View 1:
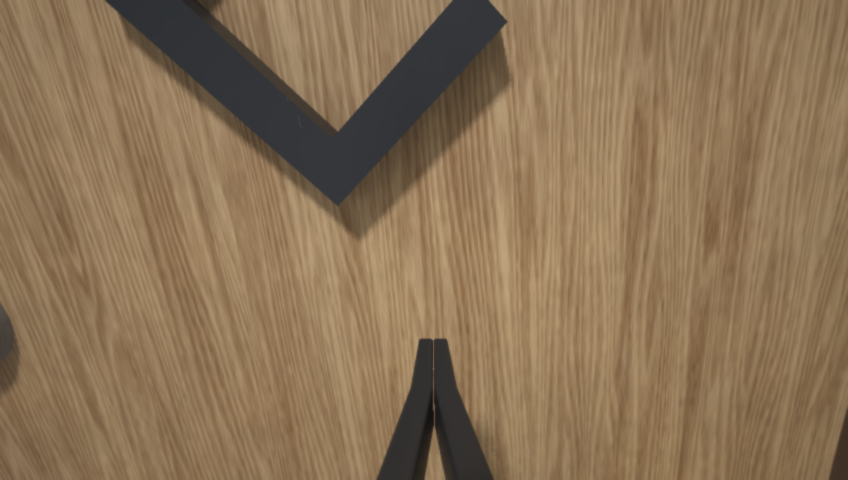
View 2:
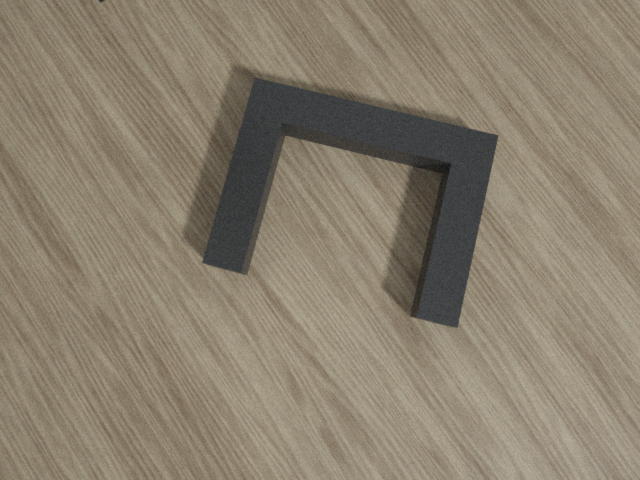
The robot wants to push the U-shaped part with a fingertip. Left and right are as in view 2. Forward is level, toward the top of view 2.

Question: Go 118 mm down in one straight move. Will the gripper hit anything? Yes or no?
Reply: Yes
